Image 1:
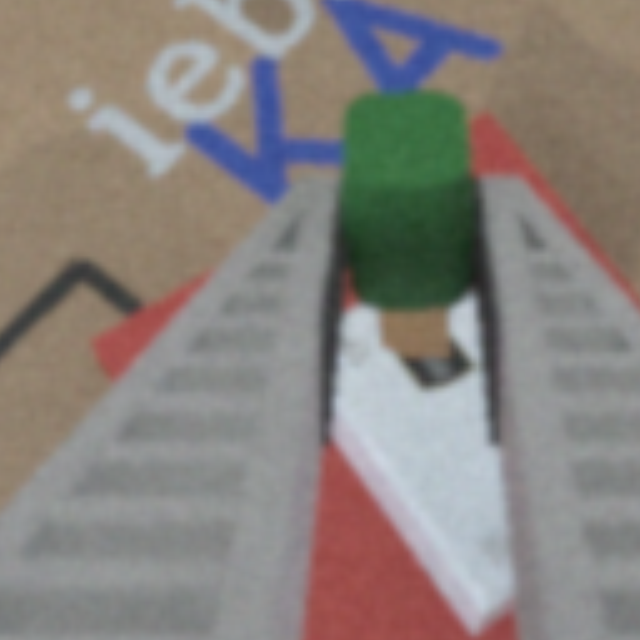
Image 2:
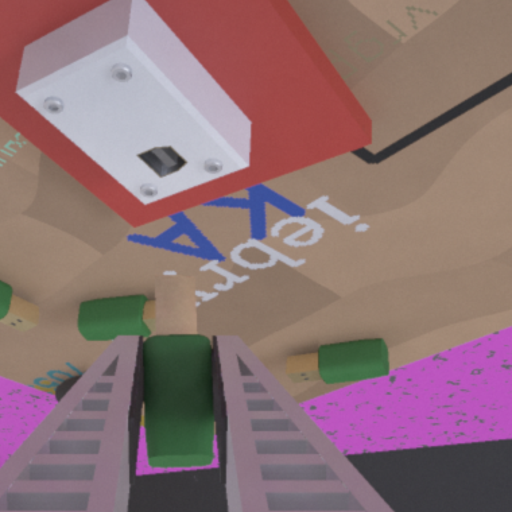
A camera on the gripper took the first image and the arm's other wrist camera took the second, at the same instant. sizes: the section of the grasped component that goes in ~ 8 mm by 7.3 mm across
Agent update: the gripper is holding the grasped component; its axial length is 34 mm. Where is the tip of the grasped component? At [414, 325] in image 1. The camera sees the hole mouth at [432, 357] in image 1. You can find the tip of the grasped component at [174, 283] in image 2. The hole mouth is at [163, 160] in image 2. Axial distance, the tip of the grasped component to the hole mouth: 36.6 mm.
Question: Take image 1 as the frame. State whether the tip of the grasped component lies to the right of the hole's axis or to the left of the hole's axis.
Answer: left
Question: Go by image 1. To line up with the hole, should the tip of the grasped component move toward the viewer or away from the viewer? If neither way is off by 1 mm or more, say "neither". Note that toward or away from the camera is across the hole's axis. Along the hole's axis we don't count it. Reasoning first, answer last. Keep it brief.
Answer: Image 1: leading end at [414, 325], hole at [432, 357]
Image 2: leading end at [174, 283], hole at [163, 160]
Let g be the gap along the axis, d the offset away from image 1's camera, and s the offset to the right in image 1
s ≈ -2.9 mm
In image 1 it looks 2.9 mm out along the axis: 0.37 g + 0.93 d + 0.02 s = 2.9
In image 2 it looks 21.8 mm out along the axis: 0.78 g + 0.62 d - 0.08 s = 21.8
Solving: g = 36.7 mm, d = -11.4 mm
So: away
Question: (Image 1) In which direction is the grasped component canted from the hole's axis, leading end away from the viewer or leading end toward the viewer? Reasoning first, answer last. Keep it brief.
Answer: If it were straight, the grasped component would be seen about 23° from end-on
It's seen about 30° from end-on
Its back end leans 30 - 23 = 7° away from the viewer, so its leading end points toward the viewer
So: toward
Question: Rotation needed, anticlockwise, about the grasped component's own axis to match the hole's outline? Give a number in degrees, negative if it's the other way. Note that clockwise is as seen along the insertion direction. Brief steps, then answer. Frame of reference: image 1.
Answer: Across its leading end, its midline runs from [380, 326] to [449, 325]
Matched to the hole, that would run from [386, 343] to [442, 308]
So it's rolled about 35° clockwise
So: +35
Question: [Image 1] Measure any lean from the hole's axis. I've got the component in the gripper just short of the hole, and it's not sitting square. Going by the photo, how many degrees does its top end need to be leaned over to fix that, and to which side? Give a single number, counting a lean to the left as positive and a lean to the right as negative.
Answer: -7°
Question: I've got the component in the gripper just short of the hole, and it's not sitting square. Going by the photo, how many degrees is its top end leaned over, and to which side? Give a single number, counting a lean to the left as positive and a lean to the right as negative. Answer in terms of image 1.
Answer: 7°
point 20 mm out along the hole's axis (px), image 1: [447, 296]
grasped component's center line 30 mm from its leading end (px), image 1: [406, 160]
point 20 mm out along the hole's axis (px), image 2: [156, 238]
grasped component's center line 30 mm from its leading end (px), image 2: [179, 441]
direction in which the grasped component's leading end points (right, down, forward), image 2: [-0.03, -0.95, 0.30]
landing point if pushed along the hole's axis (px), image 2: [188, 128]
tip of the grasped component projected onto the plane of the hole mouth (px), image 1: [393, 434]
